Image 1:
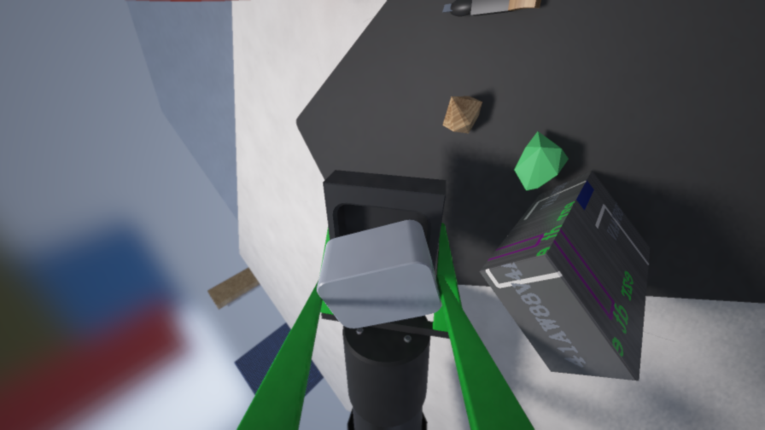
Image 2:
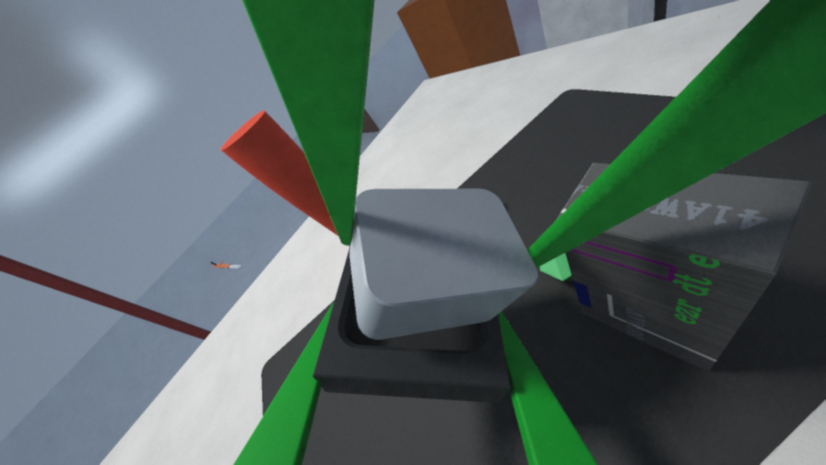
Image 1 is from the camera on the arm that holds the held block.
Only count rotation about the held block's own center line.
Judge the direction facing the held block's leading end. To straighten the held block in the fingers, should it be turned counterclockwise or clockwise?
counterclockwise
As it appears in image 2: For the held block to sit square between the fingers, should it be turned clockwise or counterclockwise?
clockwise
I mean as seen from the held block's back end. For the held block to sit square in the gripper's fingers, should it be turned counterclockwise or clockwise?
clockwise
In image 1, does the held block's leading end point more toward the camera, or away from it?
away
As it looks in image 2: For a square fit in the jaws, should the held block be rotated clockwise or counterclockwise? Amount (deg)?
17.1° clockwise
